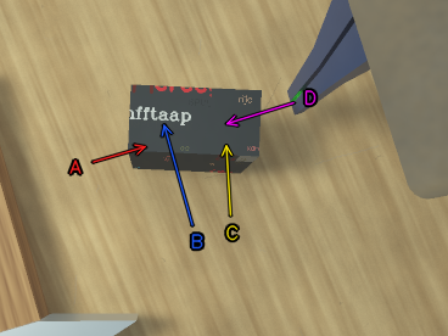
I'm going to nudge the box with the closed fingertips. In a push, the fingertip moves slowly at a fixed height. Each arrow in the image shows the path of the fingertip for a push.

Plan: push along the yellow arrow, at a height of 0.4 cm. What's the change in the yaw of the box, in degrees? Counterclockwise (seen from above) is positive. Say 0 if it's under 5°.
31
